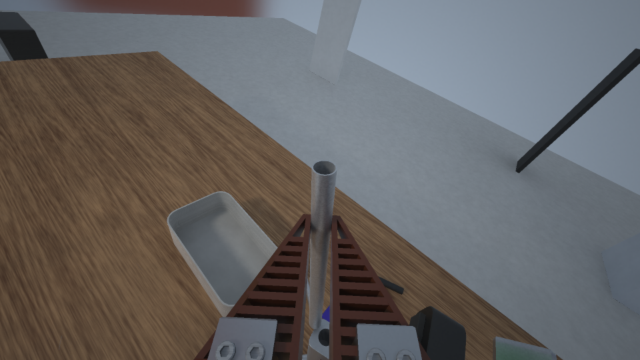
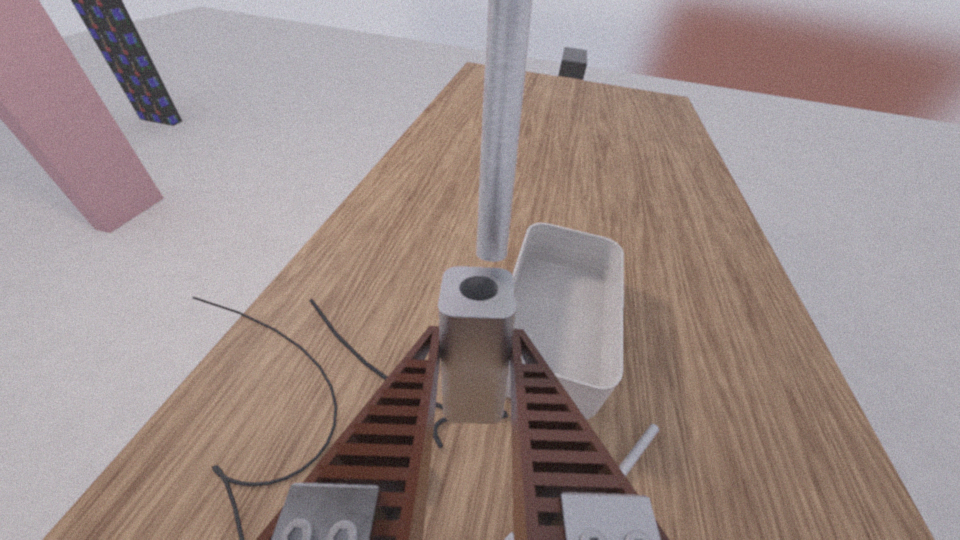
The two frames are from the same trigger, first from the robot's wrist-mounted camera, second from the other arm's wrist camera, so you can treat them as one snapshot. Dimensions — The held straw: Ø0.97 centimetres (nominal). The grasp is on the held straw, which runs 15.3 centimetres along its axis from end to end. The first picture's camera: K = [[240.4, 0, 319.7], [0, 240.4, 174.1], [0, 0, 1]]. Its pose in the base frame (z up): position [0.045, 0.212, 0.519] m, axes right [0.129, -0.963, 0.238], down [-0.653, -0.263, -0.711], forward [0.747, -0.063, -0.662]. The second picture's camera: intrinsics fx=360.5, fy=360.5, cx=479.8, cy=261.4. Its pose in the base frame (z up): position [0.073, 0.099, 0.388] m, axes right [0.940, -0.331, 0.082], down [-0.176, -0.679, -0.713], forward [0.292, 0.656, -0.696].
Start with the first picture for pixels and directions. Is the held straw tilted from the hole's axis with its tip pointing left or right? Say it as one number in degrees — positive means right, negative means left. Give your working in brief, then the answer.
Tip at (315,322)
50 mm back along its center line: (317,292)
If it were straight, that would be at (319,295)
The difference has a component of 3.3 px left
At about 1.55 px/mm, that's 3.3 / 1.55 = 2.1 mm
Its back end leans asin(2.1 / 50) = 2° that way, so its tip points right
Answer: 2
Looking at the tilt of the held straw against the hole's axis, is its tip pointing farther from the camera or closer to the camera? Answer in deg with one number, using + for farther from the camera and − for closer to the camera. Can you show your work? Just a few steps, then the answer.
If it were straight, the held straw would be seen about 18° from end-on
It's seen about 19° from end-on
Its back end leans 19 - 18 = 1° farther from the camera, so its tip points closer to the camera
Answer: -1
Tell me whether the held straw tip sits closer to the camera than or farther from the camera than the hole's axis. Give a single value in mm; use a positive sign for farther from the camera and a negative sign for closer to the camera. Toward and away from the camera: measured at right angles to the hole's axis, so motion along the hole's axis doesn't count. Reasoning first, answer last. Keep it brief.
The first picture: tip at (315,322), hole at (325,337)
The second picture: tip at (491,253), hole at (478,287)
Let g be the gap along the axis, d the offset away from the first picture's camera, and s the offset to the right in the first picture
s ≈ -10.4 mm
In the first picture it looks 6.5 mm out along the axis: 0.27 g + 0.96 d + 0.08 s = 6.5
In the second picture it looks 10.9 mm out along the axis: 0.78 g + 0.16 d - 0.61 s = 10.9
Solving: g = 4.5 mm, d = 6.4 mm
Answer: 6.4
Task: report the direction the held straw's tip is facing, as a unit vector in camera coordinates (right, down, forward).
[-0.04, 0.77, 0.63]
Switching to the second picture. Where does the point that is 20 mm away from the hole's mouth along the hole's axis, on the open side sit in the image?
(481,228)
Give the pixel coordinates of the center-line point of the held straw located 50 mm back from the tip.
(504,74)
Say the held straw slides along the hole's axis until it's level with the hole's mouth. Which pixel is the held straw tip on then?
(490,265)
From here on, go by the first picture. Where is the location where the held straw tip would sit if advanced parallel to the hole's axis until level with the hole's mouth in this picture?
(314,324)
